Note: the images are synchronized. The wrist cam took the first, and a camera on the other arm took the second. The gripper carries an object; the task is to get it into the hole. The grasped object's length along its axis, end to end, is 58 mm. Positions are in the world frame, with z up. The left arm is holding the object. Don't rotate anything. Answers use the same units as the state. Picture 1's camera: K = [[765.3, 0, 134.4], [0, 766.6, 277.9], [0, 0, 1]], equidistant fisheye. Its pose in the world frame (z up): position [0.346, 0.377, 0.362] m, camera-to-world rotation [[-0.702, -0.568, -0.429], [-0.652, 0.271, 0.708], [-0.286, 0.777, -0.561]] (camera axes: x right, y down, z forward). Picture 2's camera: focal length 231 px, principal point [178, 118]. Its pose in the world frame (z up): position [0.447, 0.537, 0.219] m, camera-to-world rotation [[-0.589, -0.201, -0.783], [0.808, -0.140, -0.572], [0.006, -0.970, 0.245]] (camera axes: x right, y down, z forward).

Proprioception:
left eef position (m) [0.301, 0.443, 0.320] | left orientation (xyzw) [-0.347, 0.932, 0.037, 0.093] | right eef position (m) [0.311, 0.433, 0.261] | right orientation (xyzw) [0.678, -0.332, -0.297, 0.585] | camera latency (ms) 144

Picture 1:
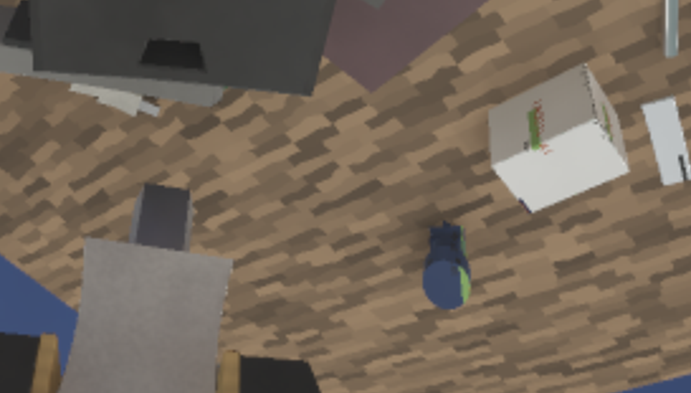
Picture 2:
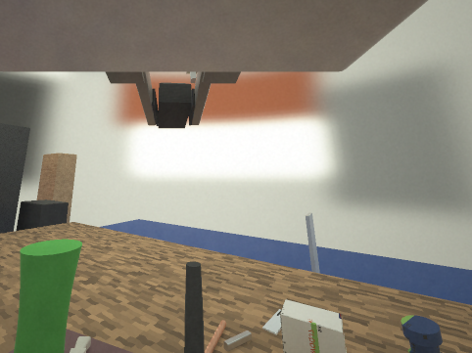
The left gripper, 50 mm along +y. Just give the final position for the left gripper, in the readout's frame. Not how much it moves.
[0.301, 0.493, 0.320]
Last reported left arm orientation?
[-0.347, 0.932, 0.037, 0.093]
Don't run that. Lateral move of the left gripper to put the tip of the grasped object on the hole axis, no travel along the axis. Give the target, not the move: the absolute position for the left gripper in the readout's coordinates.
[0.309, 0.434, 0.320]
